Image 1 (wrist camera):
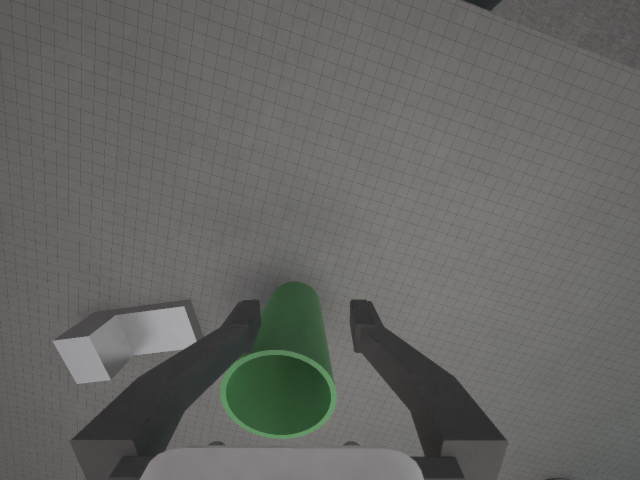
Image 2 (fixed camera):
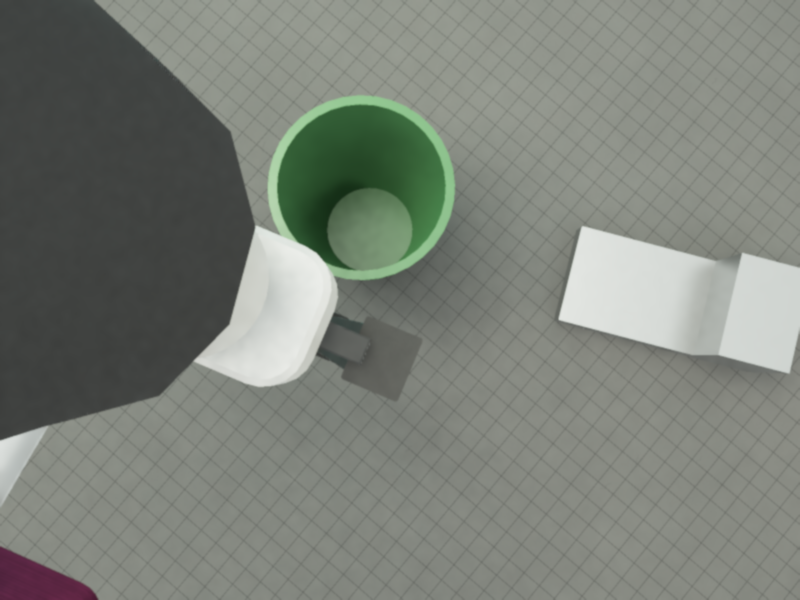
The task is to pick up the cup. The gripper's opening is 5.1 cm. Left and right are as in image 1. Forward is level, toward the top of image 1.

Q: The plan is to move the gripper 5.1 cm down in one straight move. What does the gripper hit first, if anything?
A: Nothing

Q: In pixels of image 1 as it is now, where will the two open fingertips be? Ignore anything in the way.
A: (275, 273) and (342, 273)

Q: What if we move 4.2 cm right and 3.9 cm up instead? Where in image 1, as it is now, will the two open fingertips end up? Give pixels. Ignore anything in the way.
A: (338, 365) and (458, 365)

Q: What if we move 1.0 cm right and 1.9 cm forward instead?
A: (276, 282) and (369, 282)

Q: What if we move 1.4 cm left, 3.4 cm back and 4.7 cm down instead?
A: (259, 314) and (324, 314)

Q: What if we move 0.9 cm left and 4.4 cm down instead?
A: (261, 277) and (331, 277)

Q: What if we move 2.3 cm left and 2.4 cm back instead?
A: (224, 346) and (309, 345)

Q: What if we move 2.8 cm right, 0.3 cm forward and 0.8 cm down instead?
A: (309, 300) and (394, 299)

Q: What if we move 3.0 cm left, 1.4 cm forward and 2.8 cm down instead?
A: (222, 269) and (300, 269)

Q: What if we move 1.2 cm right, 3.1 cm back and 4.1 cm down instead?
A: (291, 316) and (358, 316)
